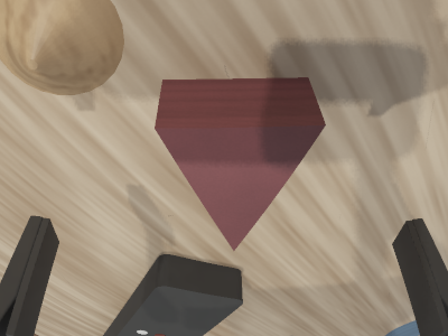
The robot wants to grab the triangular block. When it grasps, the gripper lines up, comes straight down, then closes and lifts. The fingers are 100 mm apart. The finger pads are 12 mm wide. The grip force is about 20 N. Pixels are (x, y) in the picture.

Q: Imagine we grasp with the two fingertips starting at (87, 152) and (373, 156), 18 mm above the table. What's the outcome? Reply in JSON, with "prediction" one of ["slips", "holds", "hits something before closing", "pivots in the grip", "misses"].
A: {"prediction": "holds"}
